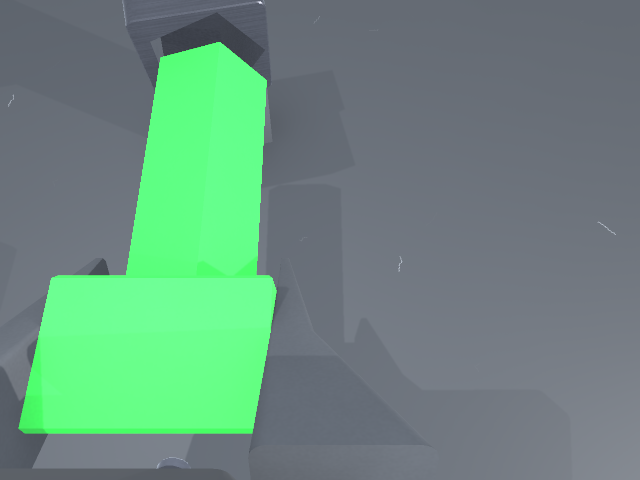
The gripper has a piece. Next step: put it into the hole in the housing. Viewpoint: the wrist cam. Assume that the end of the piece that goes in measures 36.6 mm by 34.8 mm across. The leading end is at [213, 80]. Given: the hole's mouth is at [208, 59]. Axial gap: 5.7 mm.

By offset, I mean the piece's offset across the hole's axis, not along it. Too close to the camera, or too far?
Too far.
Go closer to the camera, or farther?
Closer.
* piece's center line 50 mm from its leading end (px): [200, 205]
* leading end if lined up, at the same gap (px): [210, 72]
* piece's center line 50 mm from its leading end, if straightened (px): [239, 202]
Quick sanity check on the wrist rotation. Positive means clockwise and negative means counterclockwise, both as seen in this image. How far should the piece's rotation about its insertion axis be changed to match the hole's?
2°
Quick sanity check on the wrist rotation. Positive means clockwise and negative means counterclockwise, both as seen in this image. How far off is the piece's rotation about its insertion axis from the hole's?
-2°
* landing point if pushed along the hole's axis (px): [210, 67]
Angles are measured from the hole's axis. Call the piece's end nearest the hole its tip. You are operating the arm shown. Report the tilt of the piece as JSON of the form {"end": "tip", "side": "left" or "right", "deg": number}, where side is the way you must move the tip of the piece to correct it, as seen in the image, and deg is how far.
{"end": "tip", "side": "left", "deg": 14}
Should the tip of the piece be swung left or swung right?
It should be swung left.
